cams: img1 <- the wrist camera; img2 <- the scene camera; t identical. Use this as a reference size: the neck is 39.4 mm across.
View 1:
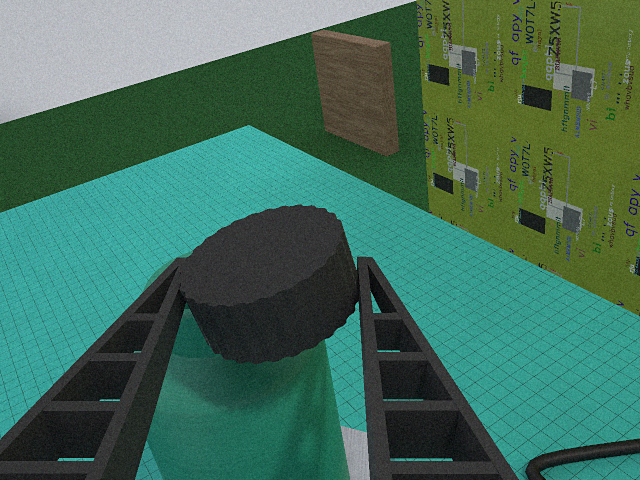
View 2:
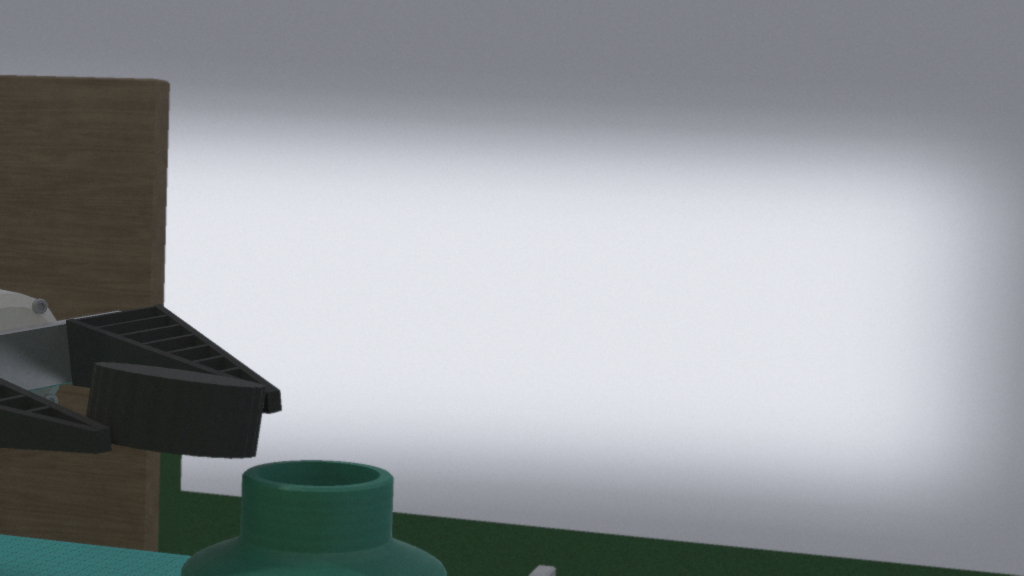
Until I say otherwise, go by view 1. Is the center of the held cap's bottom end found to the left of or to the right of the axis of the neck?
right
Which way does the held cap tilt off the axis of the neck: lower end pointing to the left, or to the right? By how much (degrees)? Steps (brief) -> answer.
Lower end at (282, 305)
10 mm back along its center line: (270, 276)
If it were straight, that would be at (275, 275)
The difference has a component of 5.2 px to the left
At about 3.79 px/mm, that's 5.2 / 3.79 = 1.4 mm
Its rear end leans asin(1.4 / 10) = 8° that way, so its lower end points to the right
Answer: 8 degrees right
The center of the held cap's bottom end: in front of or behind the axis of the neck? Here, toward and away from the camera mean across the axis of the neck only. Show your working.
View 1: lower end at (282, 305), neck at (203, 277)
View 2: lower end at (170, 444), neck at (318, 473)
Let g be the gap along the axis, d the offset away from view 1's camera, and s the offset to the right in view 1
s ≈ 20.1 mm
In view 1 it looks -13.3 mm out along the axis: 0.85 g + 0.52 d - 0.03 s = -13.3
In view 2 it looks -38.6 mm across the axis (right is positive): 0.76 d - 0.64 s = -38.6
Solving: g = 5.8 mm, d = -33.9 mm
Answer: in front
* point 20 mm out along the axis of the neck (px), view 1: (187, 223)
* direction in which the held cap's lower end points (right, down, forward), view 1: [0.28, 0.82, 0.50]
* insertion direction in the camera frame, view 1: [0.14, 0.85, 0.51]
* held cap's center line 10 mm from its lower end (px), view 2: (176, 406)
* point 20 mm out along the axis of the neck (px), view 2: (321, 397)
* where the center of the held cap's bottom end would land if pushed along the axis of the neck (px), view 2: (170, 466)
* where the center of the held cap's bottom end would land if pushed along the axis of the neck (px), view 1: (285, 321)
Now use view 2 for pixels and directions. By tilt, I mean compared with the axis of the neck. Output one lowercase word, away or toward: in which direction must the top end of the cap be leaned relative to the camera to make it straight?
toward
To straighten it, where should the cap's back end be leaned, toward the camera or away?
It should be leaned toward the camera.
